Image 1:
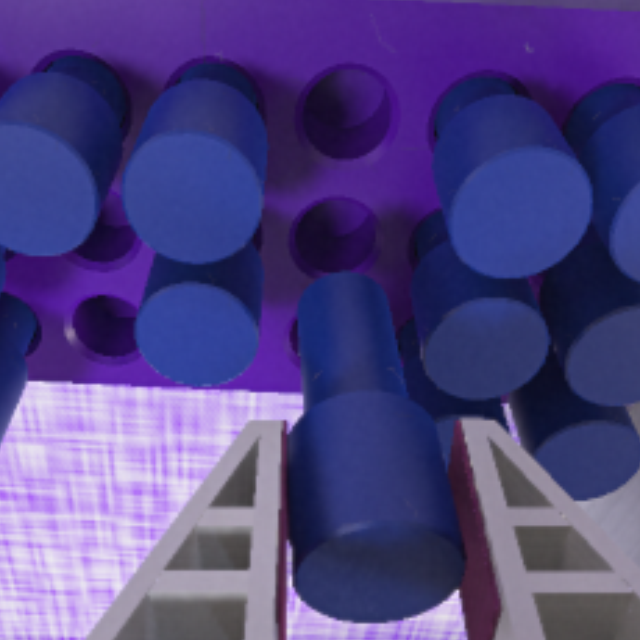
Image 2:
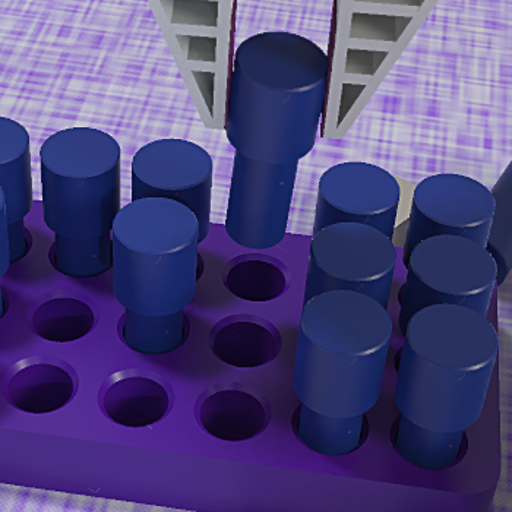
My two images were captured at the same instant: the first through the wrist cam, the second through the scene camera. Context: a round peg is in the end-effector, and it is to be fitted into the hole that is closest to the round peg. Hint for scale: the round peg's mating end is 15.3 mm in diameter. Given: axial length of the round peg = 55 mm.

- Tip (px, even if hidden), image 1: (341, 305)
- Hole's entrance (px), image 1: (335, 241)
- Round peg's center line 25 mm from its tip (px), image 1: (355, 407)
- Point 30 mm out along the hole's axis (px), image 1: (339, 322)
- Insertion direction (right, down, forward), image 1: [0.03, -0.67, 0.74]
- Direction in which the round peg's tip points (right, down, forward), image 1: [-0.03, -0.72, 0.70]
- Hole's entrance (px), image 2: (245, 340)
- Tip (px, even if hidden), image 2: (254, 230)
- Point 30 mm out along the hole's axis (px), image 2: (252, 257)
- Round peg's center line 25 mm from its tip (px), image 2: (266, 158)
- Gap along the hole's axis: 33.8 mm
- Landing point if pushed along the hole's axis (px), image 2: (246, 324)
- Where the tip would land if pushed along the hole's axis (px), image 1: (336, 214)
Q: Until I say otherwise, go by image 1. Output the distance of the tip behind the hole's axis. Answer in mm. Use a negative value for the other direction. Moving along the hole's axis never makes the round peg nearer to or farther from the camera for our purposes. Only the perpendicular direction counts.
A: -5.9
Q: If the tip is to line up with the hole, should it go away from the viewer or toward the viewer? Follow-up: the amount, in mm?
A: 5.9 mm away
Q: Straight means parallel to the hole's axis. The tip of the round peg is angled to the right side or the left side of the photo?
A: It is angled to the left side.
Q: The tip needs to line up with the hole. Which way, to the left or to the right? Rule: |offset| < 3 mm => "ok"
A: ok
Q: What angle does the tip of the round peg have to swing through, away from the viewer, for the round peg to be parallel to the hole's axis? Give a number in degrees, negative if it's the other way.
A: +4
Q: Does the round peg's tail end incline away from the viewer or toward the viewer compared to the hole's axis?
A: Away
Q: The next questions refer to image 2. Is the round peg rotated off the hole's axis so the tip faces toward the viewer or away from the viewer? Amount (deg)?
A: 4° away
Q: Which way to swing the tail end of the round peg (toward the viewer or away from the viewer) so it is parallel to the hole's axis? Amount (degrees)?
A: 4° away
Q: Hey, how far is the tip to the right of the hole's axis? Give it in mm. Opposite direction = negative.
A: +0.1
